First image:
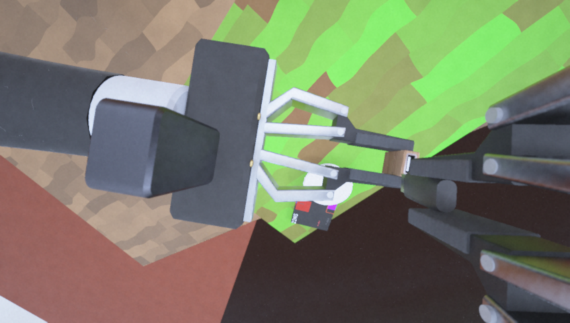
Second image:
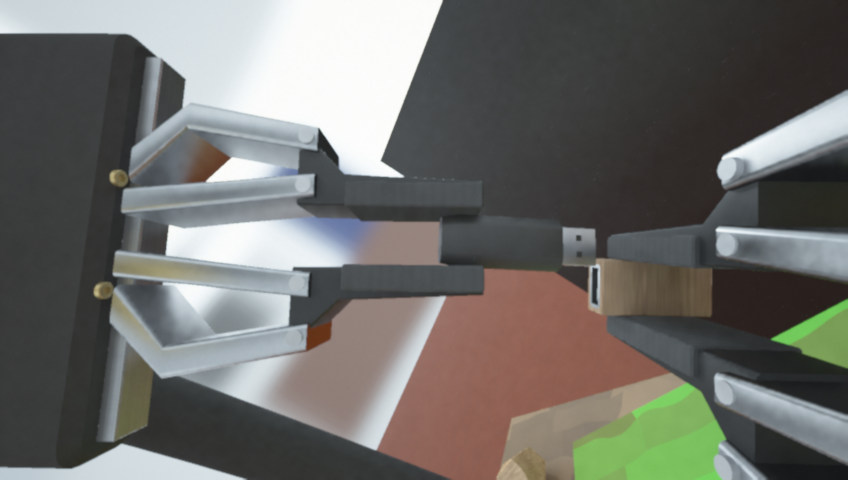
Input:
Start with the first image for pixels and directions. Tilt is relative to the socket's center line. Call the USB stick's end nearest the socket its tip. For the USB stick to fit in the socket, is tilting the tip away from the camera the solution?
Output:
No
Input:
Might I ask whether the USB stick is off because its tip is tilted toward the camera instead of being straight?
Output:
No
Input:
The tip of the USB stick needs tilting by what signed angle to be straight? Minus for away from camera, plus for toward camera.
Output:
+4°
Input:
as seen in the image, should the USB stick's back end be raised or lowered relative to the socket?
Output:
it should be raised.
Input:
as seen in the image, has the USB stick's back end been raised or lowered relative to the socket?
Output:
it's been lowered.
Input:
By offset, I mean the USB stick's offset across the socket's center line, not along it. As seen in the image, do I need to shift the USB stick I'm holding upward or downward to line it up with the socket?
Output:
upward
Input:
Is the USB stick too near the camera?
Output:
Yes
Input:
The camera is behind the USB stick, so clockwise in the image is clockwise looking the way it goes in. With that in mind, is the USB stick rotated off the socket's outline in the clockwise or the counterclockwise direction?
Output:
It's rotated off in the counterclockwise direction.
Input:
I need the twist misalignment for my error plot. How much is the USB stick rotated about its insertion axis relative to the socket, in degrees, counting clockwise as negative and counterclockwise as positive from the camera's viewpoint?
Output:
8°
